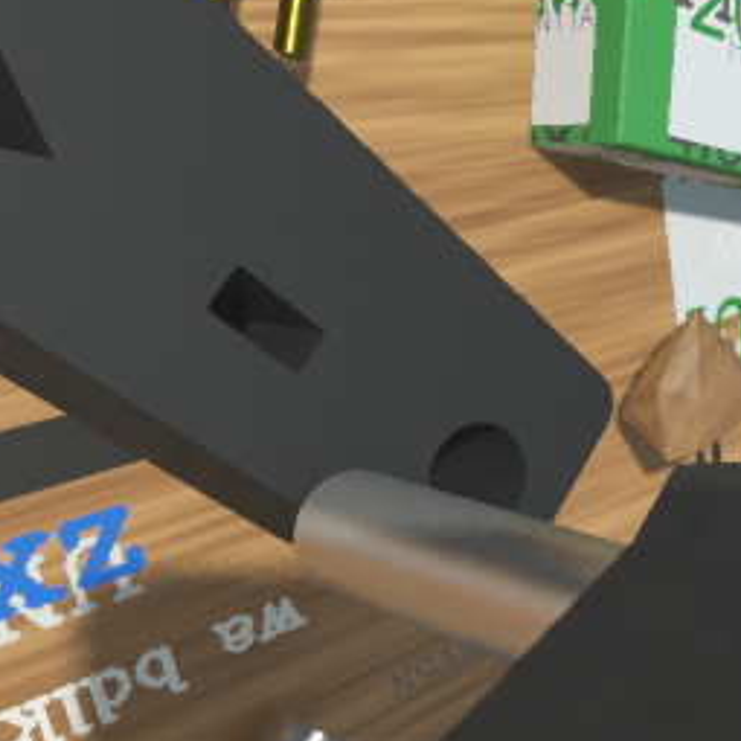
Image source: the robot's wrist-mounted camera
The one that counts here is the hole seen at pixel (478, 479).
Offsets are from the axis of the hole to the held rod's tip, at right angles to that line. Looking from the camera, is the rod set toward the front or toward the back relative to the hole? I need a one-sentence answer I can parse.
It is set toward the front.
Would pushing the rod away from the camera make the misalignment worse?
No
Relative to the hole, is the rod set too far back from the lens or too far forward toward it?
Too far forward toward the lens, 18.5 mm.
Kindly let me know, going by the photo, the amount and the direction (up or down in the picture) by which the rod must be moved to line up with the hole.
Up, 10.9 mm
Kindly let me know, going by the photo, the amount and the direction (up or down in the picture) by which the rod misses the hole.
Down, 10.9 mm
